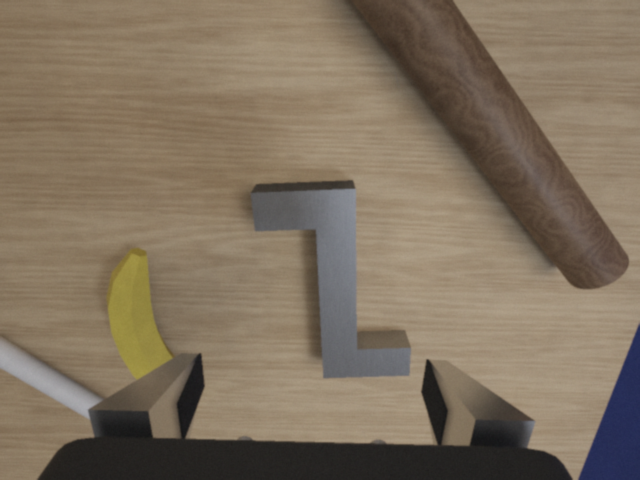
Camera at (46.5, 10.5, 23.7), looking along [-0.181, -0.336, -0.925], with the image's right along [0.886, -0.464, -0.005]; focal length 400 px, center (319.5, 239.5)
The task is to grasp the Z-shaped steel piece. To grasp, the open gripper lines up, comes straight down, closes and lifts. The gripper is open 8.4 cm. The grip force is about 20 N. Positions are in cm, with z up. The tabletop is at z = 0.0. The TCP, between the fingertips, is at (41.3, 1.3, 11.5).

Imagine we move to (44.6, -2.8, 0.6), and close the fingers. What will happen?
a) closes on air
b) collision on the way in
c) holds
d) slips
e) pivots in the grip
b

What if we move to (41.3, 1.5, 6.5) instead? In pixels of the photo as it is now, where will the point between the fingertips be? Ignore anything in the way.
(313, 300)

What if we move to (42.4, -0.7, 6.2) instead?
(352, 322)
